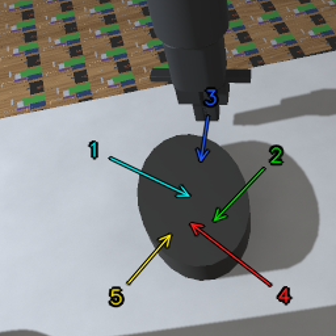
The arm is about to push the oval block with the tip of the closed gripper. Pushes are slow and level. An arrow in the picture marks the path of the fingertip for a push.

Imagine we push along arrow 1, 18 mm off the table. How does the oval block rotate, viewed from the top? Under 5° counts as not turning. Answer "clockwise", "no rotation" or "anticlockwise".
no rotation
